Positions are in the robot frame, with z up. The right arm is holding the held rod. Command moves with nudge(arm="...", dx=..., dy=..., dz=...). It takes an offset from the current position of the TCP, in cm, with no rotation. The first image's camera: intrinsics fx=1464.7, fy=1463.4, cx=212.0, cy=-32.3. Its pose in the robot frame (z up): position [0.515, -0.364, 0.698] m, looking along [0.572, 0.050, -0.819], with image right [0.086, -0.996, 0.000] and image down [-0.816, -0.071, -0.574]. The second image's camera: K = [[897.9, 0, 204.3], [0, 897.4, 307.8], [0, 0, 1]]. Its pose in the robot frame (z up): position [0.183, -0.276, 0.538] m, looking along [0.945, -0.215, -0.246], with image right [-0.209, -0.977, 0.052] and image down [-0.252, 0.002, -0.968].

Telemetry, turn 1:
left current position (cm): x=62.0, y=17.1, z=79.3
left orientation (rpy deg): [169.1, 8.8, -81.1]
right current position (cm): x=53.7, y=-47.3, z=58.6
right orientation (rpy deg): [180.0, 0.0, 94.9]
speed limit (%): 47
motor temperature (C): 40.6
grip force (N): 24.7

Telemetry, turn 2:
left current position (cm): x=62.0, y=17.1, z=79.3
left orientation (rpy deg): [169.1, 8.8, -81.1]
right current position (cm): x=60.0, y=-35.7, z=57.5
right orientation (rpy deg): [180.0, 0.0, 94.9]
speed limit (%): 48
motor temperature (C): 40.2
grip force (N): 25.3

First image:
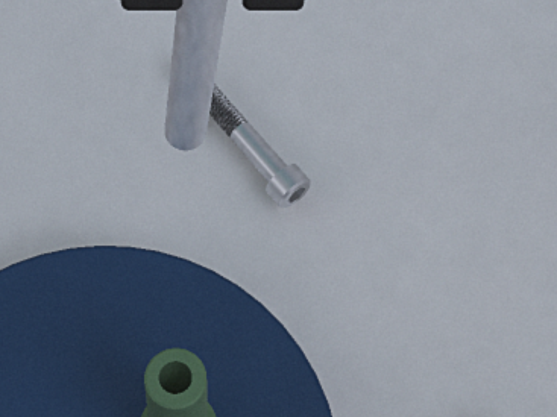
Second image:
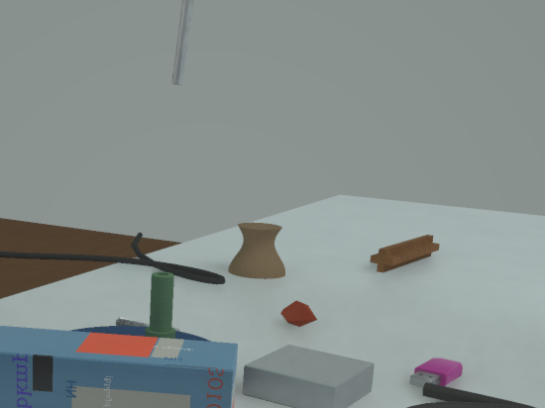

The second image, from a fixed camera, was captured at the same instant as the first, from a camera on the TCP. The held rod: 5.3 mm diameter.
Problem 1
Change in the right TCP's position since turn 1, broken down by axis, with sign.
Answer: x=6.3, y=11.6, z=-1.1
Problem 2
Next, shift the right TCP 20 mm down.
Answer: nudge(arm="right", dx=0.0, dy=0.0, dz=-2.0)
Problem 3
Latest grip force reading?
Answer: 25.3 N
